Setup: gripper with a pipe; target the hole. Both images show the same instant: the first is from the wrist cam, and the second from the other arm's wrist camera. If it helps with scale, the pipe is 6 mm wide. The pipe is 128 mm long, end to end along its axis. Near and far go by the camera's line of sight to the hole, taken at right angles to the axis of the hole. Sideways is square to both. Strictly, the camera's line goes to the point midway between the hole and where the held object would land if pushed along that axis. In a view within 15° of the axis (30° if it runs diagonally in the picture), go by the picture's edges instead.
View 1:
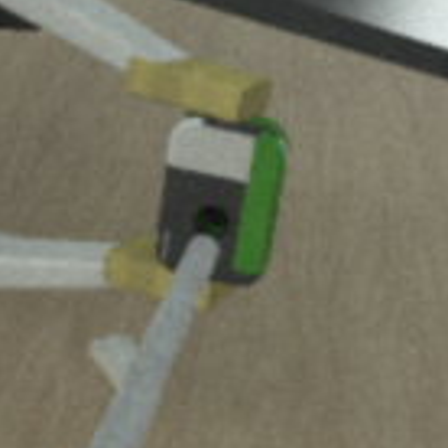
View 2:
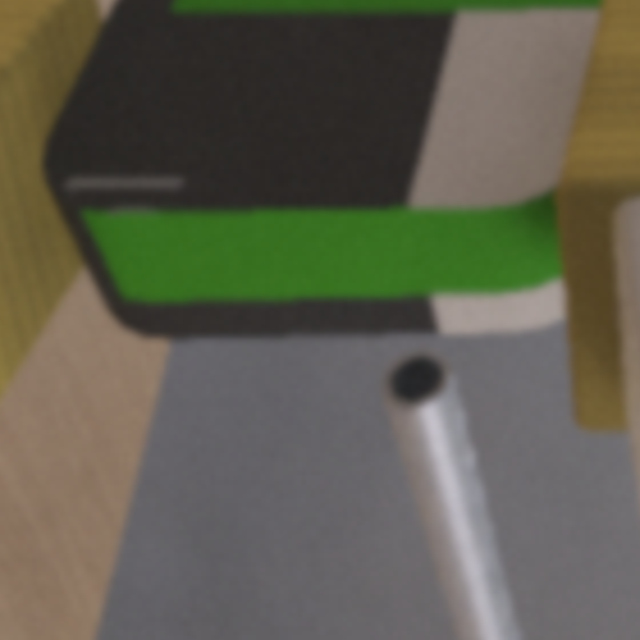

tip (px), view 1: (203, 249)
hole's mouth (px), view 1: (212, 224)
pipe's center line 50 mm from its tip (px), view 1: (160, 345)
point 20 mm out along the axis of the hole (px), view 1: (199, 251)
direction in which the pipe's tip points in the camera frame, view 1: [-0.07, -0.42, 0.91]
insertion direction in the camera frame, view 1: [-0.07, -0.41, 0.91]
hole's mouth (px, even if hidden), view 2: (325, 211)
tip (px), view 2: (416, 378)
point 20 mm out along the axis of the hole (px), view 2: (371, 354)
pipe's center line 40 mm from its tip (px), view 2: (474, 586)
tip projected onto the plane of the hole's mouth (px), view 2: (364, 197)
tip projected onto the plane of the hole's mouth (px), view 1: (219, 214)
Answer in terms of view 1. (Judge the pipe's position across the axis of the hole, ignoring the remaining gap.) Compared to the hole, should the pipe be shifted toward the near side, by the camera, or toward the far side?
Toward the far side, 2.9 mm.
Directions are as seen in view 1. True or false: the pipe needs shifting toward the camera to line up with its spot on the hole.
False
